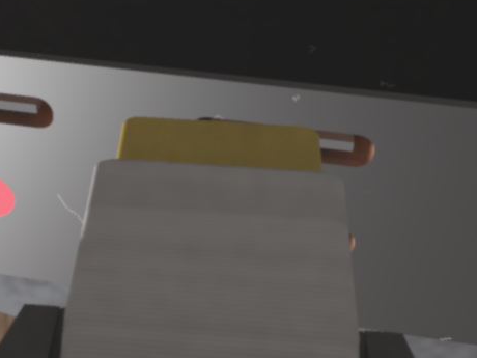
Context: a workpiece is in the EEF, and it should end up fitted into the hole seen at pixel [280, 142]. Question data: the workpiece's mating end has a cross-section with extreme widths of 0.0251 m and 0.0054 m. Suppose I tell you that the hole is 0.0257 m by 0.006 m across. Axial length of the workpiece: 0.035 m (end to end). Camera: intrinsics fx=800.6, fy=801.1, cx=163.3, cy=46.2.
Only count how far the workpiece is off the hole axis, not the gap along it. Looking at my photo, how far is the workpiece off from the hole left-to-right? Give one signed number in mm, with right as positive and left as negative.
-8.1 mm

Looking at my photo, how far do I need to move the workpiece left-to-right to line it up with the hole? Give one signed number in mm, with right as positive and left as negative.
+8.1 mm

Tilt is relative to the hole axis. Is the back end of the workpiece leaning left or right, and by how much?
Right, 5°

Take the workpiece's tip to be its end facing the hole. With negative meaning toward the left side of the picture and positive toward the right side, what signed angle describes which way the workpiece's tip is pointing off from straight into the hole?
-5°

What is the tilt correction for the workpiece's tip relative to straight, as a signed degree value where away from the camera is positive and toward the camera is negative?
+5°

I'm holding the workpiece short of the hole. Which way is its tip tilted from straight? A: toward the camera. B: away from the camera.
A

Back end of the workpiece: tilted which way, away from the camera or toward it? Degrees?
Away from the camera, 5°

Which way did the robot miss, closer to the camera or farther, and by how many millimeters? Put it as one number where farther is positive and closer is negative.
-7.1 mm

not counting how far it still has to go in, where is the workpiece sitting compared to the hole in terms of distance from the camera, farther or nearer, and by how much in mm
nearer, 7.1 mm

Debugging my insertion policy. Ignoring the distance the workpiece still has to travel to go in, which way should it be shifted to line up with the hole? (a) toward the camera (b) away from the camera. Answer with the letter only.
b
